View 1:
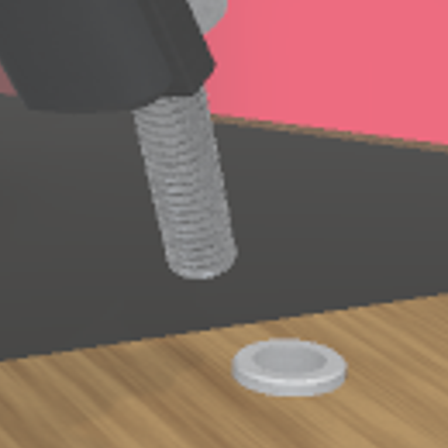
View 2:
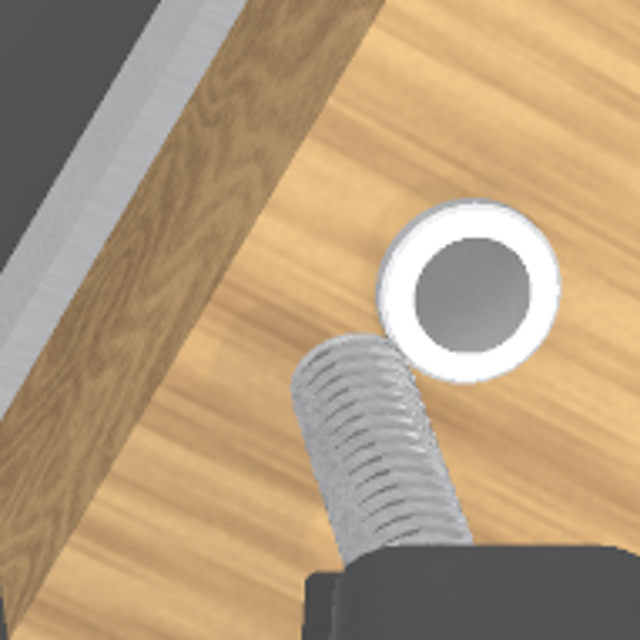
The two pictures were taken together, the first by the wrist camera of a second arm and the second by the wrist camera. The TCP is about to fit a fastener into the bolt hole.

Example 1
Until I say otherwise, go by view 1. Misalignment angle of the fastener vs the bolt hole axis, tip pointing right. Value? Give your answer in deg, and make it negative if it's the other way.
9

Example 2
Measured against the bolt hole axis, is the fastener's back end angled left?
Yes

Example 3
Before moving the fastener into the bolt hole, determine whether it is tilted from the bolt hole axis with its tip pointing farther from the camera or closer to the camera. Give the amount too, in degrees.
21° farther

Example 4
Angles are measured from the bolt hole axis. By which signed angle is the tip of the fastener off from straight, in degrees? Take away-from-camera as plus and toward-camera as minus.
+21°

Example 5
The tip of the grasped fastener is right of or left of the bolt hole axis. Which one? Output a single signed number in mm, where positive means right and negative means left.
-10.2

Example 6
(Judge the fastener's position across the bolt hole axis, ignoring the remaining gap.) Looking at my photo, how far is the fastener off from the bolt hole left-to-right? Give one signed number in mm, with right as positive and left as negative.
-10.2 mm

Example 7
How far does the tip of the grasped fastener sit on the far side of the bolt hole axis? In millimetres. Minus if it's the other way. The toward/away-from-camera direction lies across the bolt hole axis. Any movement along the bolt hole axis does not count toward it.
4.3

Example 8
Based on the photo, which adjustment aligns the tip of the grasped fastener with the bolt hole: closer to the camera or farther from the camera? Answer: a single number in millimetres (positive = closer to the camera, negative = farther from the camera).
4.3
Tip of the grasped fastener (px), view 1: [202, 258]
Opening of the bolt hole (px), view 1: [289, 359]
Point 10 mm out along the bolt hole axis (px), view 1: [293, 277]
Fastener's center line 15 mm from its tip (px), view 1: [179, 150]
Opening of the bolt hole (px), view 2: [473, 295]
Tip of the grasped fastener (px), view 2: [348, 376]
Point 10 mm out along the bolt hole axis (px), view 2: [510, 340]
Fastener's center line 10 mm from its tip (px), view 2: [385, 485]
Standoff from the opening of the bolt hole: 10.3 mm
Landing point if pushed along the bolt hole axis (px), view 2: [318, 327]
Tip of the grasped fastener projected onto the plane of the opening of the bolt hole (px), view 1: [201, 342]

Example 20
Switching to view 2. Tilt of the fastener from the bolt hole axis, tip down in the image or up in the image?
Up

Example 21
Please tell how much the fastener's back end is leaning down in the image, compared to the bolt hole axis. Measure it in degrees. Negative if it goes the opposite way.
22
